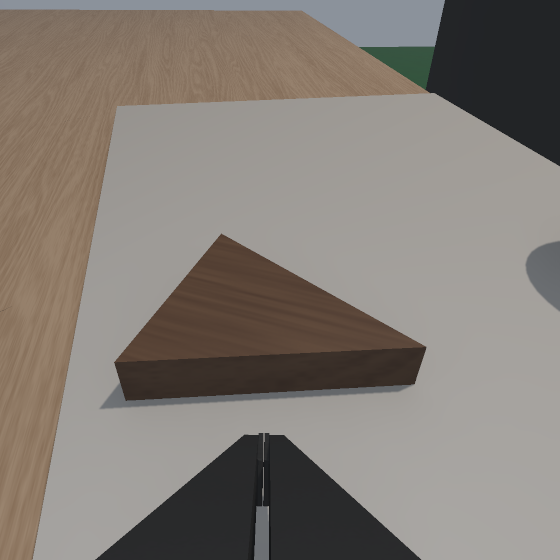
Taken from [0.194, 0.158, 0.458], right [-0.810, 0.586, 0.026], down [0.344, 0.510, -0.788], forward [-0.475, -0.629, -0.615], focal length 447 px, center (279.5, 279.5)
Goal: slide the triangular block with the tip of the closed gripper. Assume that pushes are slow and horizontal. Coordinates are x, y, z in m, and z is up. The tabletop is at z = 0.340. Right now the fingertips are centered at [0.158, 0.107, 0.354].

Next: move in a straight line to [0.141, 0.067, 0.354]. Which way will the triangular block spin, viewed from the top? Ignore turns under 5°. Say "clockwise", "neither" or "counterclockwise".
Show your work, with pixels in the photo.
The push goes from [263, 453] to [239, 334].
In the photo, it goes mostly up.
The center of mass is at [253, 324]. Projected to the push's height, it's at [253, 313].
The push's line passes left of the center of mass.
Pushing up, left of the center of mass, turns it clockwise.
Answer: clockwise
